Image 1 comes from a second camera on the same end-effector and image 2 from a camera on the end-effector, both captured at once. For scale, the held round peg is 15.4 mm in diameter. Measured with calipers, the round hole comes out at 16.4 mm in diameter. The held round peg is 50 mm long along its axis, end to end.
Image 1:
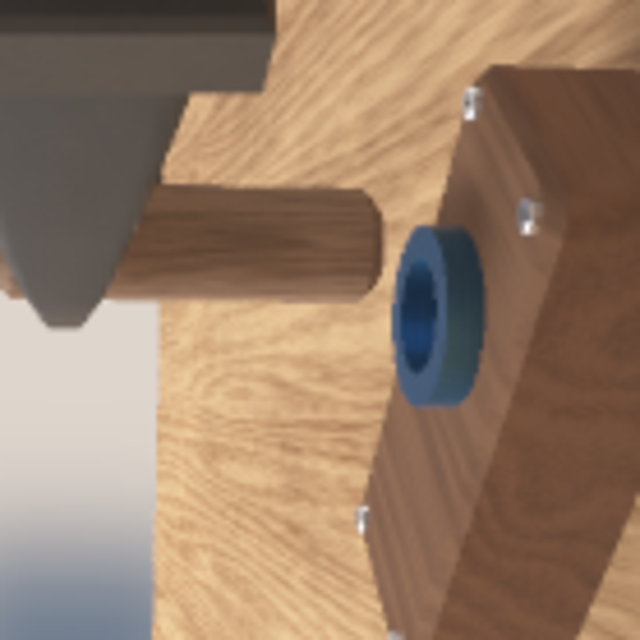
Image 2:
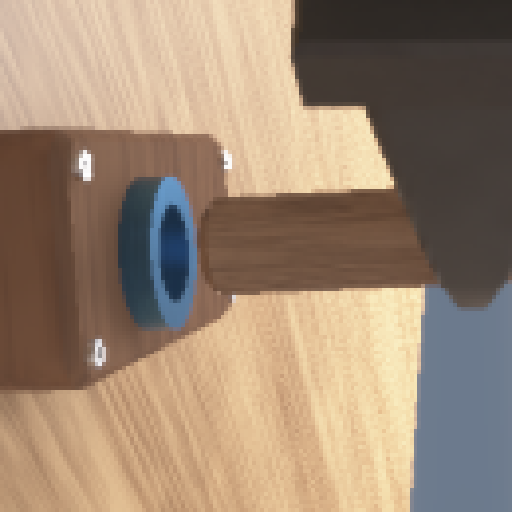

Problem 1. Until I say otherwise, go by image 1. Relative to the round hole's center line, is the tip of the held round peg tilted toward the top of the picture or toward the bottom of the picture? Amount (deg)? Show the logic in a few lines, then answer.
Tip at (372, 246)
30 mm back along its center line: (149, 242)
If it were straight, that would be at (148, 239)
The difference has a component of 3.1 px toward the bottom of the picture
At about 7.61 px/mm, that's 3.1 / 7.61 = 0.4 mm
Its back end leans asin(0.4 / 30) = 1° that way, so its tip points toward the top of the picture
Answer: up, 1°

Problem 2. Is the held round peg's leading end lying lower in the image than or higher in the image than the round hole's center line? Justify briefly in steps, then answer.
Tip at (372, 246), round hole at (417, 316)
Gap along the axis ≈ 9.2 mm
Pushed straight in, it lands at (440, 248)
Its miss has a component of 68.3 px toward the top of the picture
Scale that way ≈ 7.32 px/mm
Offset = 68.3 / 7.32 = 9.3 mm
Answer: higher

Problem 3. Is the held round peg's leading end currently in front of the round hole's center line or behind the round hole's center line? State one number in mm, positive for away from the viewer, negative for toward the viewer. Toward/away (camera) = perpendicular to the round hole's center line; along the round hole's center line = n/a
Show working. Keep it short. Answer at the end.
Image 1: tip at (372, 246), round hole at (417, 316)
Image 2: tip at (208, 247), round hole at (174, 253)
Let g be the gap along the axis, d the offset away from image 1's camera, and s the offset downward in image 1
s ≈ -9.3 mm
In image 1 it looks 6.1 mm out along the axis: 0.96 g + 0.3 d + 0.01 s = 6.1
In image 2 it looks -0.7 mm across the axis (down is positive): 0.76 d - 0.64 s = -0.7
Solving: g = 9.2 mm, d = -8.8 mm
Answer: -8.8
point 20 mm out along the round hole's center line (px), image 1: (276, 312)
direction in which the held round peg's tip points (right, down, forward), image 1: [1.00, 0.01, 0.08]
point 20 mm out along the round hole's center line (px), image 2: (293, 250)
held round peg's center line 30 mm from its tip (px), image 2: (400, 237)
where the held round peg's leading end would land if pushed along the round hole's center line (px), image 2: (149, 249)
